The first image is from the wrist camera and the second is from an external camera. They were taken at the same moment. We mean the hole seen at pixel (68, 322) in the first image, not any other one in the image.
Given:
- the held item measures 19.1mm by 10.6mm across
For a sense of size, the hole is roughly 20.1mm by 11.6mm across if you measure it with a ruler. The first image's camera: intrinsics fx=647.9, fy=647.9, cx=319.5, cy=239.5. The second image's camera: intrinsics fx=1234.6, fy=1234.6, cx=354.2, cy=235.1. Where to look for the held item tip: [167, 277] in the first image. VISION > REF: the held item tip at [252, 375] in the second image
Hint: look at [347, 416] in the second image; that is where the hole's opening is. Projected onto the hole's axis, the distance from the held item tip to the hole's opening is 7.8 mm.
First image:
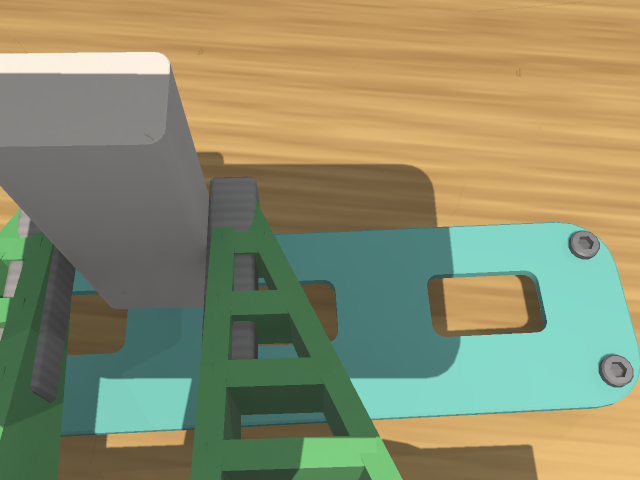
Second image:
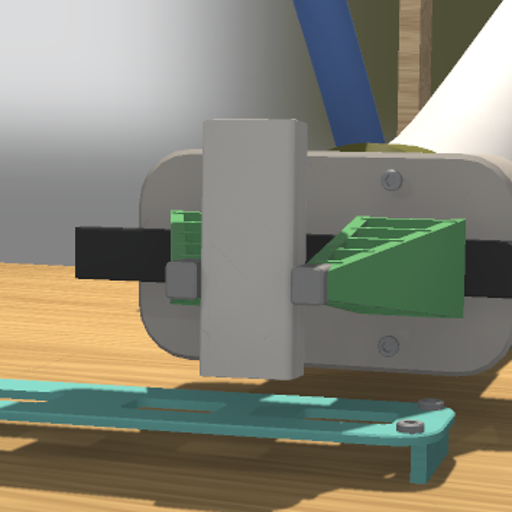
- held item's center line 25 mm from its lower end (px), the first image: [131, 212]
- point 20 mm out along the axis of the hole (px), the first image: [21, 278]
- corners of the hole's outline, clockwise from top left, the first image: [14, 294], [129, 288], [124, 352], [4, 358]
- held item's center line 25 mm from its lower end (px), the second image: [253, 249]
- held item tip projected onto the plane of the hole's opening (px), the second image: [251, 414]
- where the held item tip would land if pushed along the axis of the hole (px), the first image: [176, 294]
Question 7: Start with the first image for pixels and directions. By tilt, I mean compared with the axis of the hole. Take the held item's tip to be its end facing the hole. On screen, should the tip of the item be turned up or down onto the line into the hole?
down
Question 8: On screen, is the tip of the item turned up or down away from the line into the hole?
up
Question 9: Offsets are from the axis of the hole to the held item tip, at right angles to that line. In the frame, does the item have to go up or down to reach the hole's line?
It has to go down in the frame.
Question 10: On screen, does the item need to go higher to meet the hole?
No
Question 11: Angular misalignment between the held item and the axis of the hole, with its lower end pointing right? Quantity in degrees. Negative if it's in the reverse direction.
-1
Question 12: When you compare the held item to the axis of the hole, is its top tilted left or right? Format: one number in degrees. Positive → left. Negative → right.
-1
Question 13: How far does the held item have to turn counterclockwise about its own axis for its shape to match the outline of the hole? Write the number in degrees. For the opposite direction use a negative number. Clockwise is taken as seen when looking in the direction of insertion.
1
